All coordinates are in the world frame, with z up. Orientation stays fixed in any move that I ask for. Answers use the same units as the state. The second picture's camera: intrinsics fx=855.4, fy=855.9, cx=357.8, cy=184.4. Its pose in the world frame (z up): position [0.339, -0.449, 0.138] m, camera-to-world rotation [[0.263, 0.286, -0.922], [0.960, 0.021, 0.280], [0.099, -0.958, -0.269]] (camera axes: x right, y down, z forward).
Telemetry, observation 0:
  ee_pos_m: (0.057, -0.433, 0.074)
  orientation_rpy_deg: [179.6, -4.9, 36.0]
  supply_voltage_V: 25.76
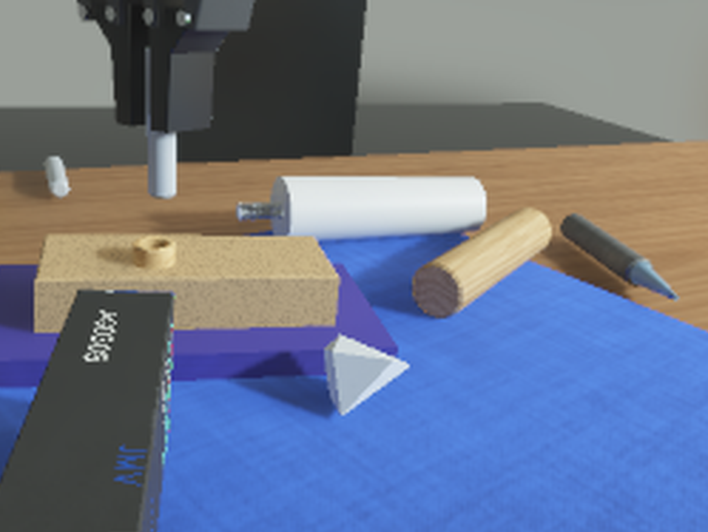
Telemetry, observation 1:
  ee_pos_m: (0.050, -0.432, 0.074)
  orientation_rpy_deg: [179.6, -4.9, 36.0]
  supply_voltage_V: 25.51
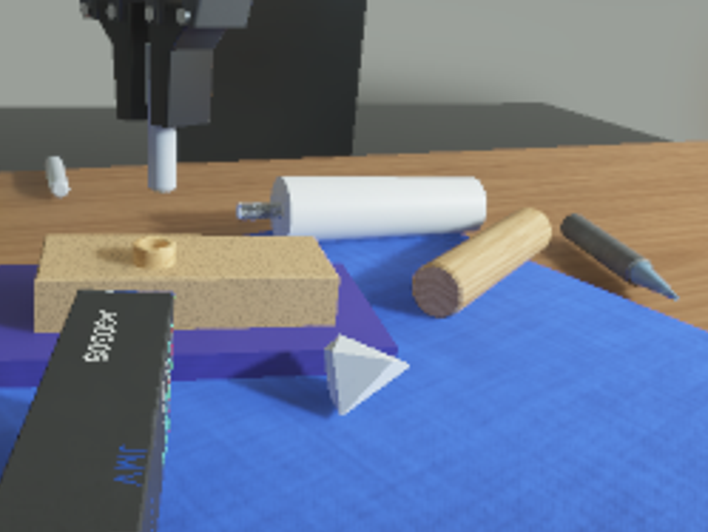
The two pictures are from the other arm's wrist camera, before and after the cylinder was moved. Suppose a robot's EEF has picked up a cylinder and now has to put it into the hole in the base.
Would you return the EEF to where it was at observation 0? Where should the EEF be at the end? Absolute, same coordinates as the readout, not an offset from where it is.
(0.057, -0.433, 0.074)
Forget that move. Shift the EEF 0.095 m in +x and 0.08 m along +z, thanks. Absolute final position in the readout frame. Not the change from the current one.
(0.145, -0.432, 0.154)
